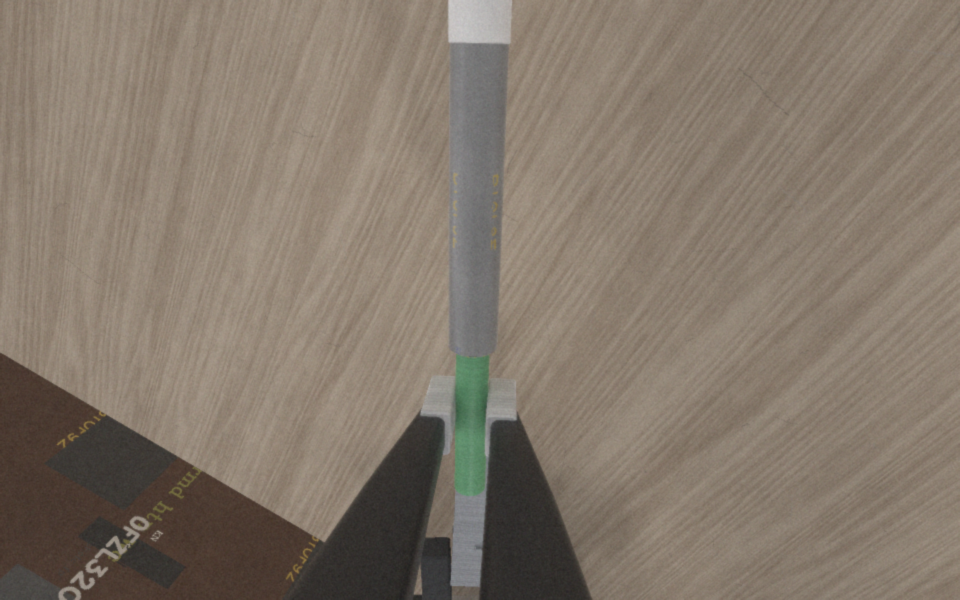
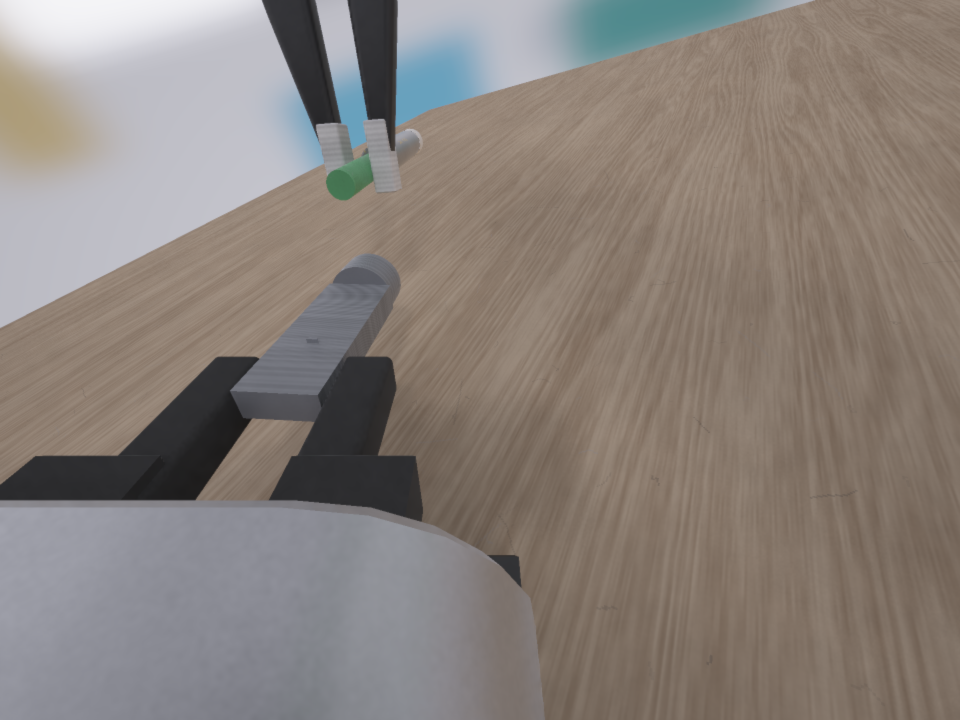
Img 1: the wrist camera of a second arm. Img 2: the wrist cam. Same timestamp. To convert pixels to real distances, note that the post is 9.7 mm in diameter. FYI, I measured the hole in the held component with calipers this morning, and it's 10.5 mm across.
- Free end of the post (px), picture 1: [469, 485]
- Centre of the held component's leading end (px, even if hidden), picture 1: [488, 434]
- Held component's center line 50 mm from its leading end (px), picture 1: [478, 538]
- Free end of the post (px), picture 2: [340, 185]
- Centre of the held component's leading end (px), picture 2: [373, 280]
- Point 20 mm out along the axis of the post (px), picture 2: [318, 198]
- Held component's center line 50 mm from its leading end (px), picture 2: [318, 353]
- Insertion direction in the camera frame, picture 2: [0.03, -0.57, 0.82]
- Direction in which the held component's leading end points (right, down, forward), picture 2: [0.07, -0.57, 0.82]
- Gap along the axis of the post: 3.5 mm
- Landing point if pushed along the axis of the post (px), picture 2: [375, 276]
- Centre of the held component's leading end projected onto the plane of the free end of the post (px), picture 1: [488, 426]
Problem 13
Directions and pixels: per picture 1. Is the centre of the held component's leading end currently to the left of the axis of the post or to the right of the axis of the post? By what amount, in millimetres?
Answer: Right, 5.8 mm
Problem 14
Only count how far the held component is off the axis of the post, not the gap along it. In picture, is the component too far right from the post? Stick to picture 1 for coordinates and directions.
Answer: Yes
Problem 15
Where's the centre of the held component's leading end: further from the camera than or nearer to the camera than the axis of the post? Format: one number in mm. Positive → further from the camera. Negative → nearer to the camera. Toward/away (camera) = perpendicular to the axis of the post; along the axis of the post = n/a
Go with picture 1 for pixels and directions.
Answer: 33.0
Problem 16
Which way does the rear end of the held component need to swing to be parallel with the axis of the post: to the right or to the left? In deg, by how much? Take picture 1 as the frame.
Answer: Right, 3 deg
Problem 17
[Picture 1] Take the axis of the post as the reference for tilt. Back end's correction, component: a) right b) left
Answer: a
